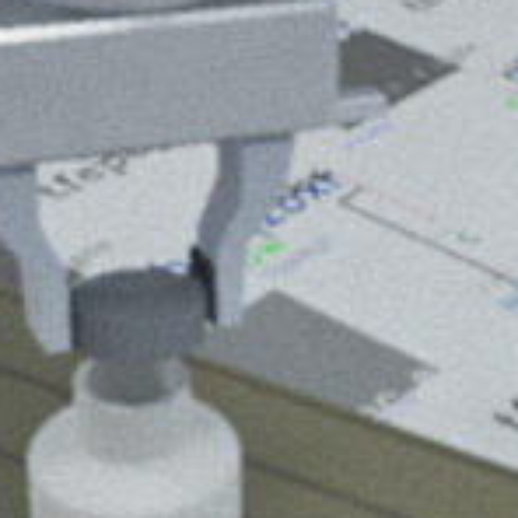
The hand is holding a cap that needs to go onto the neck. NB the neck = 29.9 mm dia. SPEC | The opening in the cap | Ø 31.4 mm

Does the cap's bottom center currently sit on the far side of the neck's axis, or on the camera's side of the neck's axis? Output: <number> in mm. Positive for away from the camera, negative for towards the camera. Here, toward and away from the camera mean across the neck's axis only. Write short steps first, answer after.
Bottom at x=137, y=335, neck at x=132, y=377
Gap along the axis ≈ 16.7 mm
Pushed straight on, it lands at x=139, y=388
Its miss has a component of 11.5 px towards the camera
Scale that way ≈ 2.24 px/mm
Offset = 11.5 / 2.24 = 5.1 mm
Answer: -5.1
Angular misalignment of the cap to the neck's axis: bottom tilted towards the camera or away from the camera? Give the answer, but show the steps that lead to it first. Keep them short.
If it were straight, the cap would be seen about 56° from end-on
It's seen about 65° from end-on
Its rear end leans 65 - 56 = 9° away from the camera, so its bottom points towards the camera
Answer: Towards
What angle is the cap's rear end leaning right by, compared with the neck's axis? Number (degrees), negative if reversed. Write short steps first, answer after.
Bottom at x=137, y=335
10 mm back along its center line: x=136, y=299
If it were straight, that would be at x=136, y=302
The difference has a component of 0.0 px left
At about 3.97 px/mm, that's 0.0 / 3.97 = 0.0 mm
Its rear end leans asin(0.0 / 10) = 0° that way
Answer: 0
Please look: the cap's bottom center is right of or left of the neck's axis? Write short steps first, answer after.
Bottom at x=137, y=335, neck at x=132, y=377
Gap along the axis ≈ 16.7 mm
Pushed straight on, it lands at x=139, y=388
Its miss has a component of 7.1 px right
Scale that way ≈ 3.87 px/mm
Offset = 7.1 / 3.87 = 1.8 mm
Answer: Right
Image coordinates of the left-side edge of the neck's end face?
x=76, y=379
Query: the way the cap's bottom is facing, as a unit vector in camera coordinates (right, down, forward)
[-0.02, 0.94, 0.34]
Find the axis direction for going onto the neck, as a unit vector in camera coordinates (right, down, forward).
[-0.04, 0.87, 0.49]
